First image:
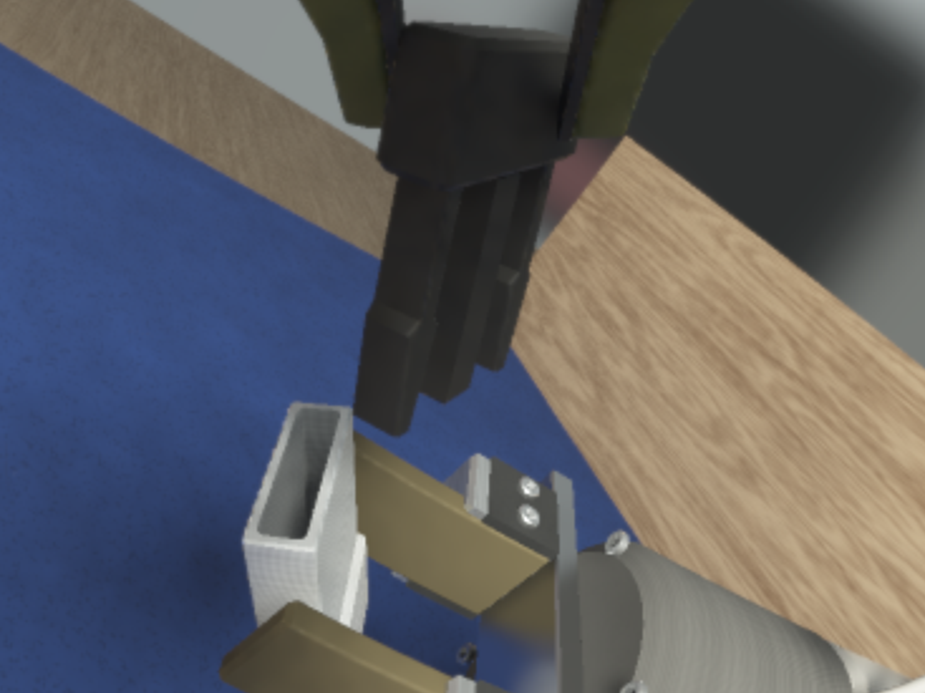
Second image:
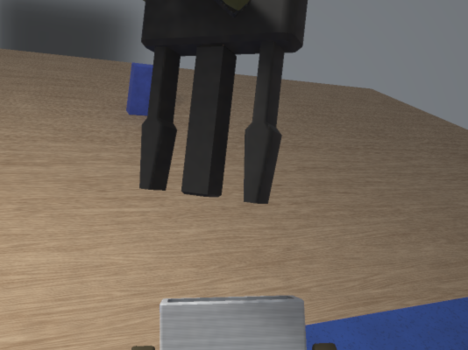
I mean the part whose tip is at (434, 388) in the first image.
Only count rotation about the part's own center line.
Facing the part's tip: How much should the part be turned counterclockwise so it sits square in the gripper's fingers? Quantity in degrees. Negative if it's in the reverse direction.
-28.6
